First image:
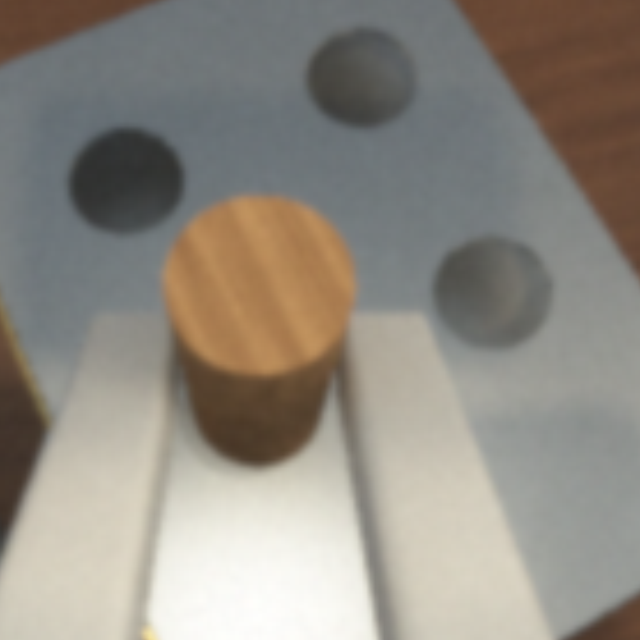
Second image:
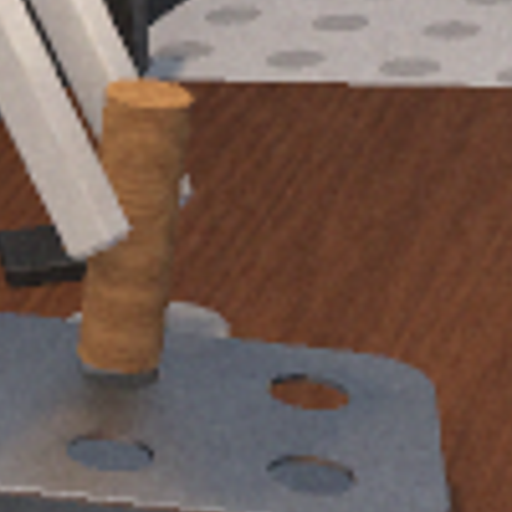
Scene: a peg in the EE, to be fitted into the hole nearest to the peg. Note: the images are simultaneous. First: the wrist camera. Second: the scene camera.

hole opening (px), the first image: (243, 416)
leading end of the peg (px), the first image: (257, 405)
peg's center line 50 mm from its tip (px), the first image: (259, 310)
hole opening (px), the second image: (119, 370)
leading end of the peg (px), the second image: (119, 355)
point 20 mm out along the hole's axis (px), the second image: (128, 285)
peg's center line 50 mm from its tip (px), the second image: (144, 136)
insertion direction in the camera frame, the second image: [-0.12, 0.90, 0.41]
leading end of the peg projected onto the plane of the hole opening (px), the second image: (117, 374)
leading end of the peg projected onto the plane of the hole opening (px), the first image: (257, 411)

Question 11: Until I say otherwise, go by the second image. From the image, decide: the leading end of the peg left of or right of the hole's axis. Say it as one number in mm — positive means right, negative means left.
-0.3

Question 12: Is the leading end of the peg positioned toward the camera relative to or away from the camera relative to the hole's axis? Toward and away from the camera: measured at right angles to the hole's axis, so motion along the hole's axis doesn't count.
toward

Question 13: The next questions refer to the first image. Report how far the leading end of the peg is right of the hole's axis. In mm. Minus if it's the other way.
2.0
